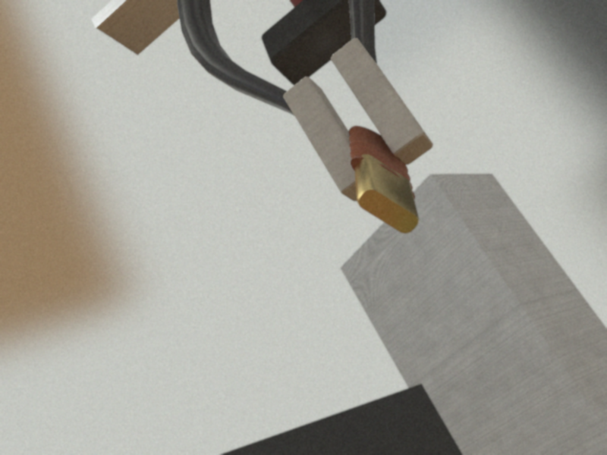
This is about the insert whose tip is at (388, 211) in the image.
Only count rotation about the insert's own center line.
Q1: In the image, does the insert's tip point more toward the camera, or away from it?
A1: toward
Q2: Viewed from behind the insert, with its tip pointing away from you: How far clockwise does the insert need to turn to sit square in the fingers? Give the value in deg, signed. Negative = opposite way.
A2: -18
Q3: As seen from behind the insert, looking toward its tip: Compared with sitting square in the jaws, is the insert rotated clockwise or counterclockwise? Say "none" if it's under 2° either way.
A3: clockwise
